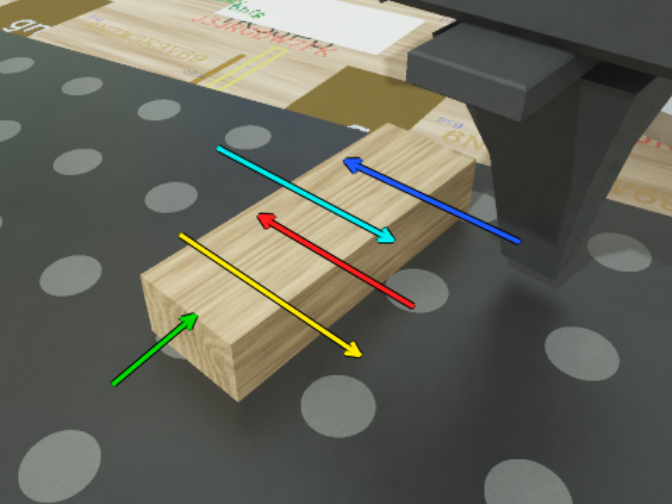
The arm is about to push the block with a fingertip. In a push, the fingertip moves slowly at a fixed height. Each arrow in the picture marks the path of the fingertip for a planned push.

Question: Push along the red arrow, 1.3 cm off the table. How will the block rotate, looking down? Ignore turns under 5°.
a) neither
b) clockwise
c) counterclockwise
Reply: b
